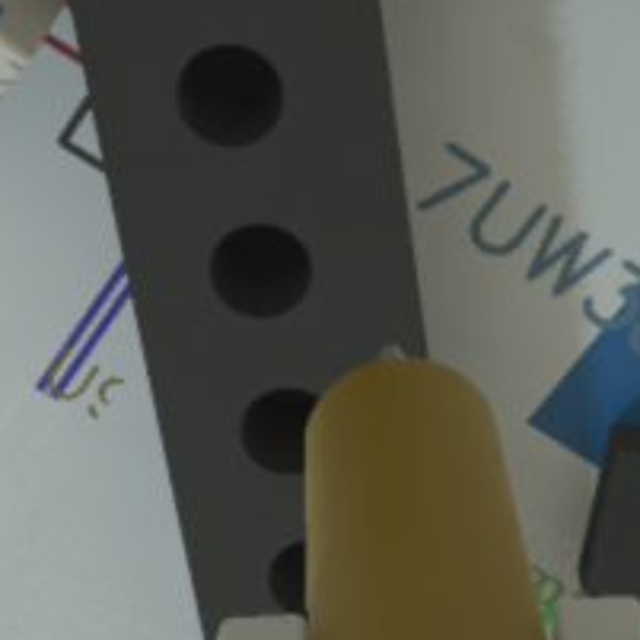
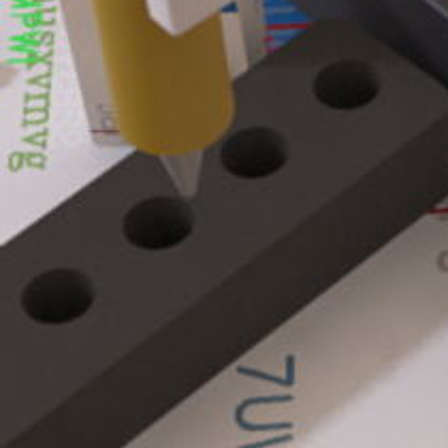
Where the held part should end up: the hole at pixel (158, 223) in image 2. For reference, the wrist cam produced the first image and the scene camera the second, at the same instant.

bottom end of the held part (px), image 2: (188, 192)
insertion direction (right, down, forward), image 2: [-0.03, 0.66, 0.75]
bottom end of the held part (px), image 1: (390, 354)
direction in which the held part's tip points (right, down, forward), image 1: [-0.05, -0.40, 0.91]
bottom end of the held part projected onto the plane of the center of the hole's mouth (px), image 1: (388, 274)
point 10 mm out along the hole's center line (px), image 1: (256, 302)
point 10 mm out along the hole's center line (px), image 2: (150, 188)
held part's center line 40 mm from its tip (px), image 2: (162, 43)
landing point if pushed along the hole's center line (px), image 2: (205, 276)
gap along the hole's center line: 23.9 mm

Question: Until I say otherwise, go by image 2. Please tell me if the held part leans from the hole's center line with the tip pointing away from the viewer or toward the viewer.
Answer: away

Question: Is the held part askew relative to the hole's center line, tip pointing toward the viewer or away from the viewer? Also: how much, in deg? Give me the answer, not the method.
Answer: away, 2°
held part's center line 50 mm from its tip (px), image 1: (419, 588)

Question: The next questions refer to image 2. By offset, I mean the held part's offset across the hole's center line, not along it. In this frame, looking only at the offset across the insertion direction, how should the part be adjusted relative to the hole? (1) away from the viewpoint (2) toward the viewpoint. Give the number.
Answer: 1

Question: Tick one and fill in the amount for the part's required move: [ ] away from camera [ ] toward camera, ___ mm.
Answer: Away from camera, 15.4 mm
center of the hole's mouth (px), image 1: (260, 271)

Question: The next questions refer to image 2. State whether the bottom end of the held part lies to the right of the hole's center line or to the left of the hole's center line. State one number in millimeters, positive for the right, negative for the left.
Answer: 6.4

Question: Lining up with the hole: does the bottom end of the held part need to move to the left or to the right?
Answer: left
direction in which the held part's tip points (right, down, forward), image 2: [-0.06, 0.64, 0.77]
